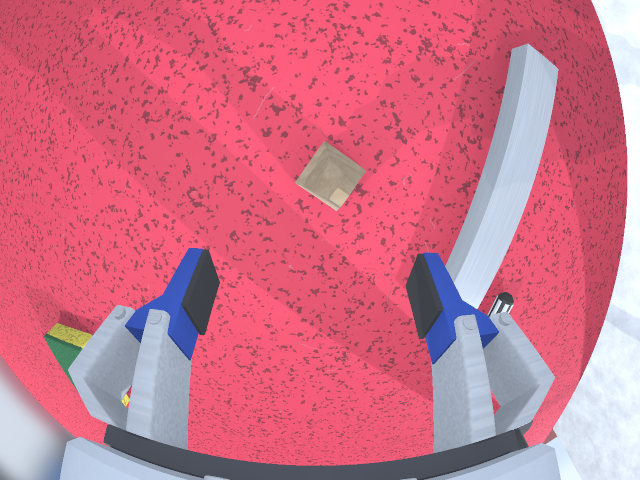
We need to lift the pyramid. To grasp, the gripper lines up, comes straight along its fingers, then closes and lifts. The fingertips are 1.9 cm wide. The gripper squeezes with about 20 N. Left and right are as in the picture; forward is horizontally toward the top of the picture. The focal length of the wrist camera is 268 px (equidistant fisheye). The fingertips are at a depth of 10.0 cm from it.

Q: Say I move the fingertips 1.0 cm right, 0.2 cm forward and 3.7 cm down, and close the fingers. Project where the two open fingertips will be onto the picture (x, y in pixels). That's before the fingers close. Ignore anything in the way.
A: (258, 231) and (407, 234)

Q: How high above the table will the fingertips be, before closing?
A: 2.2 cm

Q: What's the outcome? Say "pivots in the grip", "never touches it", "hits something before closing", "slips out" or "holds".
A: never touches it

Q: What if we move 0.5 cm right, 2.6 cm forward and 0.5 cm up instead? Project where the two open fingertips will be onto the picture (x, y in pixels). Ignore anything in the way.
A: (213, 203) and (437, 209)

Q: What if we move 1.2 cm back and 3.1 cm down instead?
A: (238, 259) and (389, 262)

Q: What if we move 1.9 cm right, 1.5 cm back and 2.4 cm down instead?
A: (272, 271) and (425, 272)

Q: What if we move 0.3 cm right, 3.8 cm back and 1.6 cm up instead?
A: (229, 364) and (413, 365)
